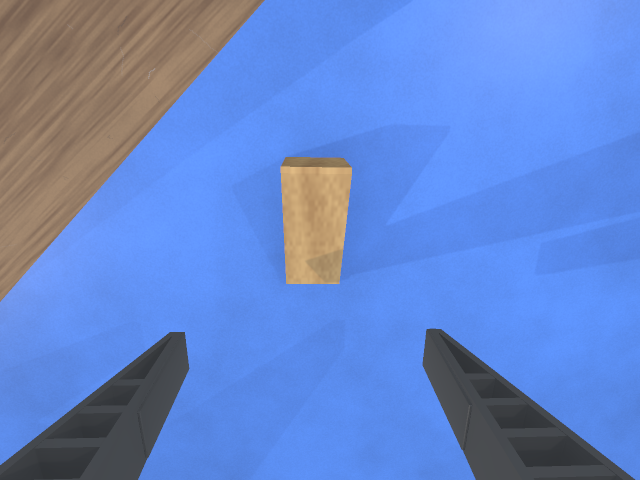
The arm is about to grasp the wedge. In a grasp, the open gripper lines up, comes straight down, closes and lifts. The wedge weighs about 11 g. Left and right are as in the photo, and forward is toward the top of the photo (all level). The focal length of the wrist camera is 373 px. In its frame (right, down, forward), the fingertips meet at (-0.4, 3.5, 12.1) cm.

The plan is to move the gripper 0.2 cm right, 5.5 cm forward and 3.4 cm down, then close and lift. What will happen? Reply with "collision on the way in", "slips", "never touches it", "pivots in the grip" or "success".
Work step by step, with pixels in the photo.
Open fingertips: (204, 163) and (415, 164)
Their height above the table: 0.7 cm
Way in: clear.
The fingers overlap it by 2.2 cm from their tips.
Width at the pads: 2.1 cm
Once gripped, the pads press on it head-on.
Weight: about 11 g
Center of mass: (314, 211), 1.7 cm horizontally from the middle of where it's gripped
The pads can hold that.
Answer: success
